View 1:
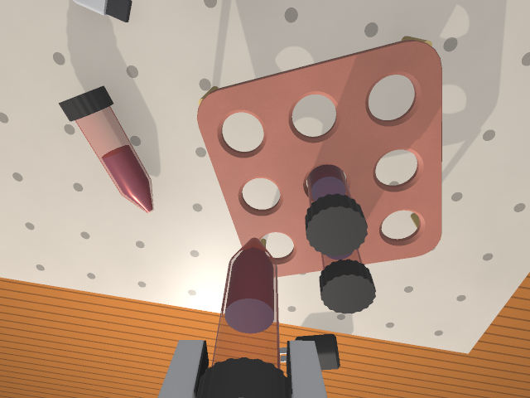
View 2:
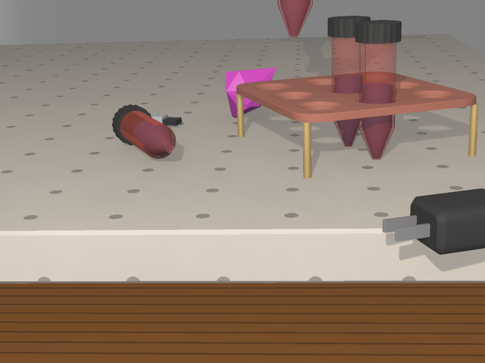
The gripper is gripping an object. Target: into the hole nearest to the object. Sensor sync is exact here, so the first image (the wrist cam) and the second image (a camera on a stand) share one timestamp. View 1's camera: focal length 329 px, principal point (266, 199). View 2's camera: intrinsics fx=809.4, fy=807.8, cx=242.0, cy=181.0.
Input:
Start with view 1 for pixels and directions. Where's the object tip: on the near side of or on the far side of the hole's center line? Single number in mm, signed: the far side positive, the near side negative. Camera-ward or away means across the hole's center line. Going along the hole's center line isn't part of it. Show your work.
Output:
View 1: tip at (254, 242), hole at (260, 197)
View 2: tip at (293, 37), hole at (293, 95)
Let g be the gap along the axis, d the offset away from view 1's camera, and s the offset to the right in view 1
s ≈ 0.7 mm
In view 1 it looks 24.3 mm out along the axis: 0.5 g + 0.87 d = 24.3
In view 2 it looks 39.0 mm out along the axis: 0.98 g - 0.18 d = 39.0
Solving: g = 40.6 mm, d = 4.6 mm
So: +4.6
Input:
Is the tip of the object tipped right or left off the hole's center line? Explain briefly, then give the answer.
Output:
Tip at (254, 242)
50 mm back along its center line: (249, 316)
If it were straight, that would be at (242, 317)
The difference has a component of 6.6 px right
At about 2.49 px/mm, that's 6.6 / 2.49 = 2.7 mm
Its tail end leans asin(2.7 / 50) = 3° that way, so its tip points left
So: Left
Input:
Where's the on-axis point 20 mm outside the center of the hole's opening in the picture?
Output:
(257, 213)
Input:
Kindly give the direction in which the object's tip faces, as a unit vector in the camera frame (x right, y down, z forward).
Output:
[0.01, -0.48, 0.88]
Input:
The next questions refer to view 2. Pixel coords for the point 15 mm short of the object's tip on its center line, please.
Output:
(294, 14)
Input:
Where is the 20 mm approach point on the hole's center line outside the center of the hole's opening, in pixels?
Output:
(293, 66)
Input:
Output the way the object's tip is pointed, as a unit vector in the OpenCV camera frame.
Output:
[-0.02, 0.97, 0.26]
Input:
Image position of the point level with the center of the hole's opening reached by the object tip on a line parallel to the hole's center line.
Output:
(294, 96)
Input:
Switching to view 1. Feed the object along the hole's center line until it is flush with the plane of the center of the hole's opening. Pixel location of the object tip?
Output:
(260, 203)
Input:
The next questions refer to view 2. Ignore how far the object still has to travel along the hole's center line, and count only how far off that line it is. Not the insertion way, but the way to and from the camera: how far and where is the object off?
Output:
4.8 mm too close to the camera
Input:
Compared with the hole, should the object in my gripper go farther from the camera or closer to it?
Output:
It should go farther from the camera.
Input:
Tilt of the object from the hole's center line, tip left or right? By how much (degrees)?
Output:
Left, 3 degrees
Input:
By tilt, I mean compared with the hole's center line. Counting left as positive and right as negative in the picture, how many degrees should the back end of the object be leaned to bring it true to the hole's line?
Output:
3°
